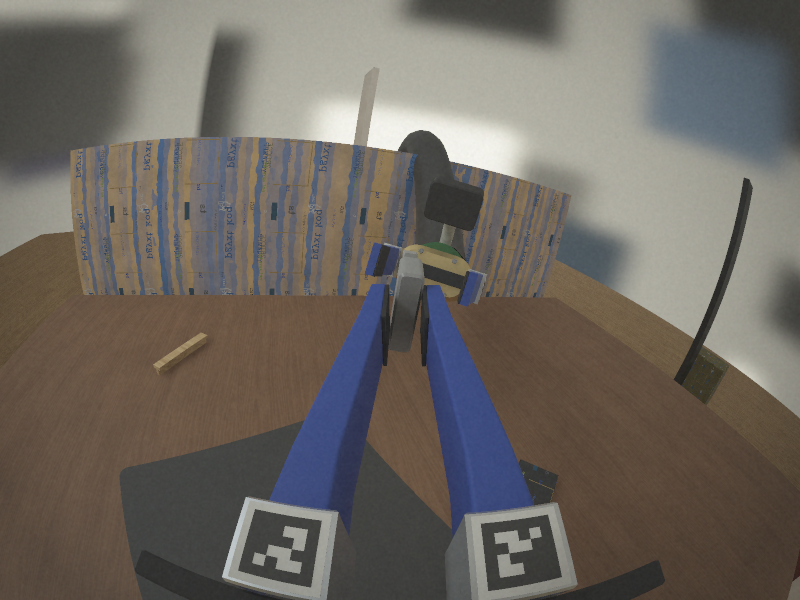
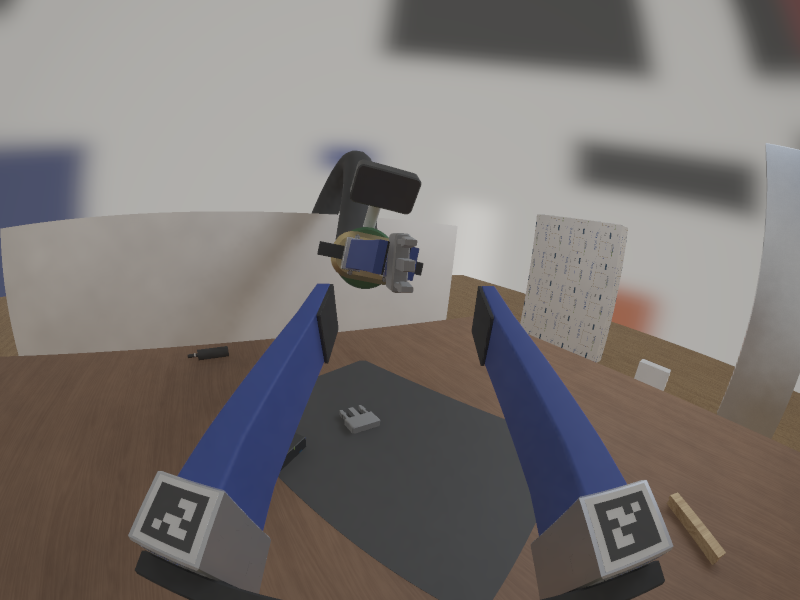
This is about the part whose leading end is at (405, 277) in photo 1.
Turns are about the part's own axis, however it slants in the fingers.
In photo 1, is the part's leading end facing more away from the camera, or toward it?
away

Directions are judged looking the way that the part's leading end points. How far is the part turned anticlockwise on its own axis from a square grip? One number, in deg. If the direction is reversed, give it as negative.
-8

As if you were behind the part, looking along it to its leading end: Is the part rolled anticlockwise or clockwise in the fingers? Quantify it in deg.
clockwise, 8°
